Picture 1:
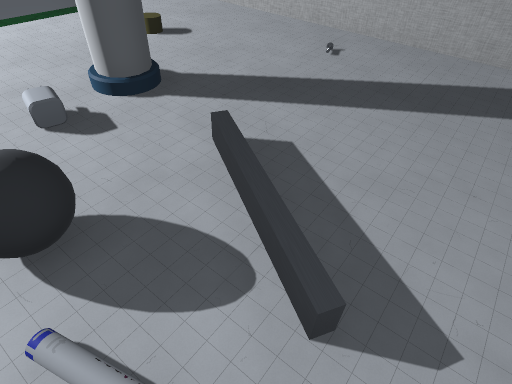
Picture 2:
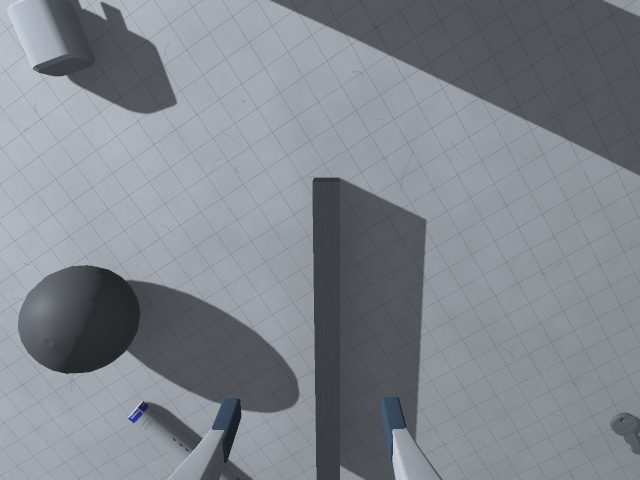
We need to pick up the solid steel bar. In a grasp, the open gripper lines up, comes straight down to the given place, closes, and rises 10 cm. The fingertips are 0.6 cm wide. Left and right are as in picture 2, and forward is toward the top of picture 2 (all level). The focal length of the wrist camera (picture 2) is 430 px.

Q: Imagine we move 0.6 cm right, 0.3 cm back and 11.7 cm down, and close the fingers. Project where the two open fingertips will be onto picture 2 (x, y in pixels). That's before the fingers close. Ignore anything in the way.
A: [285, 305] and [369, 303]

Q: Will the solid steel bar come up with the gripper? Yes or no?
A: No

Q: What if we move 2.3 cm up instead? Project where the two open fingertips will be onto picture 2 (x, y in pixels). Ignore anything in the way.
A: [228, 447] and [388, 446]

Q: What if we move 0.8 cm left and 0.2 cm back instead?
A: [221, 411] and [360, 410]

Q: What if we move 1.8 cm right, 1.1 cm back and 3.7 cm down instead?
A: [293, 382] and [408, 381]

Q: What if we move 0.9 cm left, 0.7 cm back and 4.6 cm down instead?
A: [242, 364] and [352, 363]

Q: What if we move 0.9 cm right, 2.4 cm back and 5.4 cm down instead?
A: [280, 386] and [385, 385]

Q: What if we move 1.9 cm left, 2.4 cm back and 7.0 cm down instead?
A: [234, 369] and [332, 368]

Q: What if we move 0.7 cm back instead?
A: [241, 423] and [380, 422]
